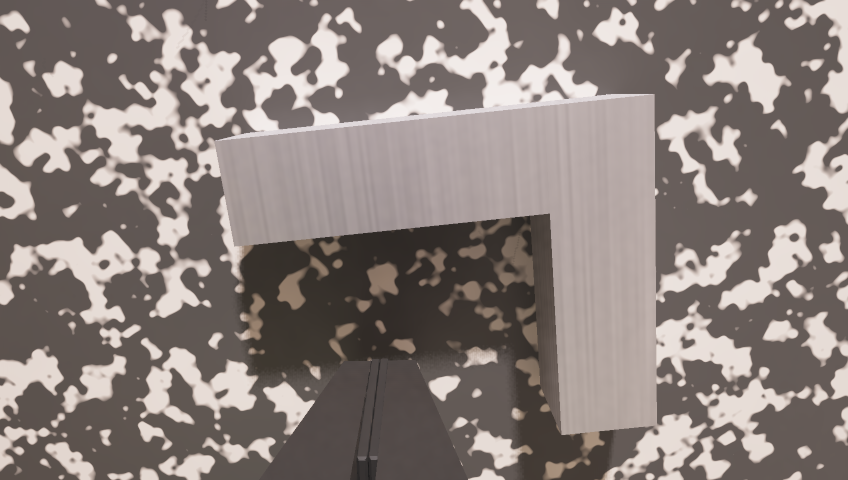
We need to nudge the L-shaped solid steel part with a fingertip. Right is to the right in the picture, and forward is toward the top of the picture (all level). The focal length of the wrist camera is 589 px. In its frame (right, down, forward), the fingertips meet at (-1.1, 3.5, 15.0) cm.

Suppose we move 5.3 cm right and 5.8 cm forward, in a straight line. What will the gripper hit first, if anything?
The L-shaped solid steel part

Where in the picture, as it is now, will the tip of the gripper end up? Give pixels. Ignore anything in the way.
(605, 150)
